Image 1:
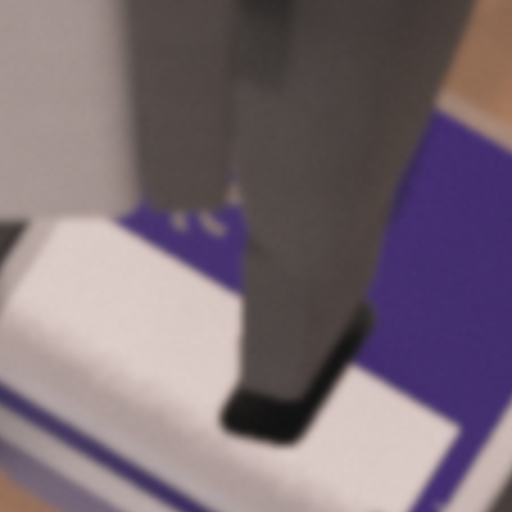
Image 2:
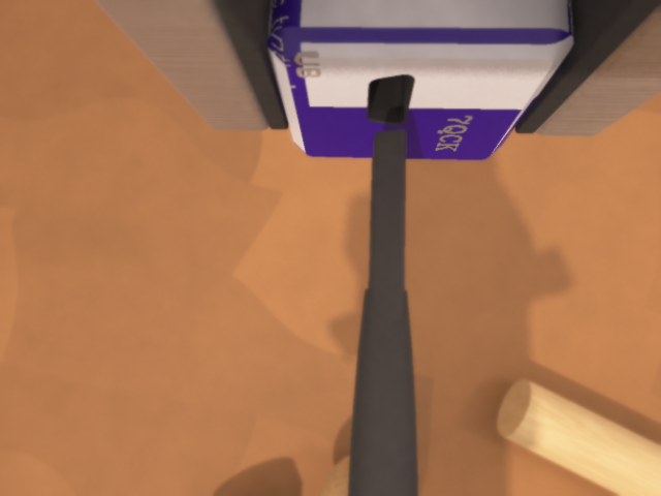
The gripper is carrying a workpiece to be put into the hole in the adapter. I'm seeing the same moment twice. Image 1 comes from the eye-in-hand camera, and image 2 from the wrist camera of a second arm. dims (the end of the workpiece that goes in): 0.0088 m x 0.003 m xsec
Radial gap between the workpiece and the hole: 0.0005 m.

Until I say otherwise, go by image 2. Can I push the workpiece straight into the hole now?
Yes. It's lined up and straight, so slide it straight in.
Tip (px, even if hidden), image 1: [309, 324]
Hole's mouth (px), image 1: [301, 361]
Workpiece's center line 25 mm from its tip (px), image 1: [345, 94]
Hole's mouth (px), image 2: [388, 102]
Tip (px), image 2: [387, 147]
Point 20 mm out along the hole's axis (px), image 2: [385, 292]
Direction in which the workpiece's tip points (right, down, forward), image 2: [0.04, -0.98, 0.19]
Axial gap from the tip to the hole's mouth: 4.9 mm
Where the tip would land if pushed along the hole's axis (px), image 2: [388, 103]
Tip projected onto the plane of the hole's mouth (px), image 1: [304, 357]
